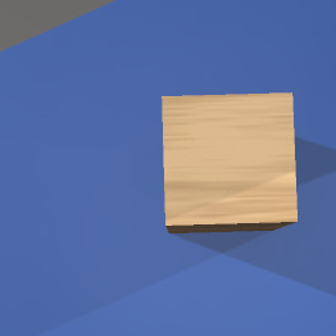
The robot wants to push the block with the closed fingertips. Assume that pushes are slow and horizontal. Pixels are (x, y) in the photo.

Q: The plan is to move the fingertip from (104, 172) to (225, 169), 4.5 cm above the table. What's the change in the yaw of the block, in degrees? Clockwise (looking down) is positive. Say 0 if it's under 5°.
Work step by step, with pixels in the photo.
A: In the photo, it goes mostly right.
The center of mass is at (223, 171).
The push's line passes through the center of mass.
Pushing right, through the center of mass, slides it with almost no turn.
Answer: 0
